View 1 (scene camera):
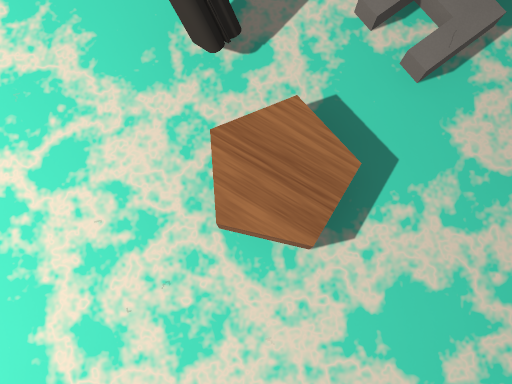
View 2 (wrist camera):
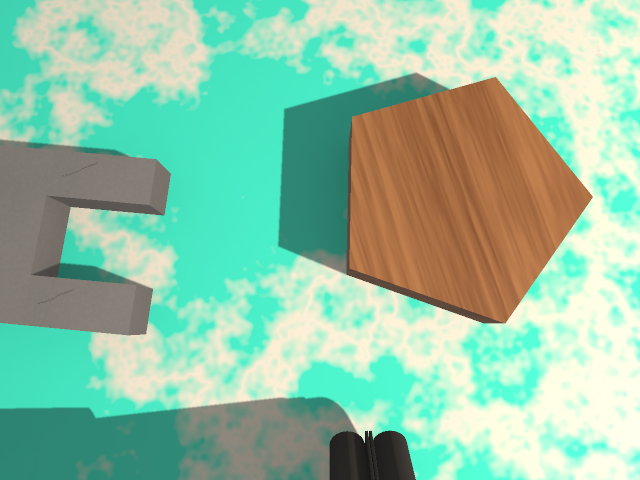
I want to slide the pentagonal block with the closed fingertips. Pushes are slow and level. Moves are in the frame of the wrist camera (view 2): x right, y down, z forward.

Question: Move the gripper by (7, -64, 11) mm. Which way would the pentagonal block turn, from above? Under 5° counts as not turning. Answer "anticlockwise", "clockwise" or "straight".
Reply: clockwise

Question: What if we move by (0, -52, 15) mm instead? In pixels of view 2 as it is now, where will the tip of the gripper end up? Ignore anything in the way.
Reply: (361, 238)
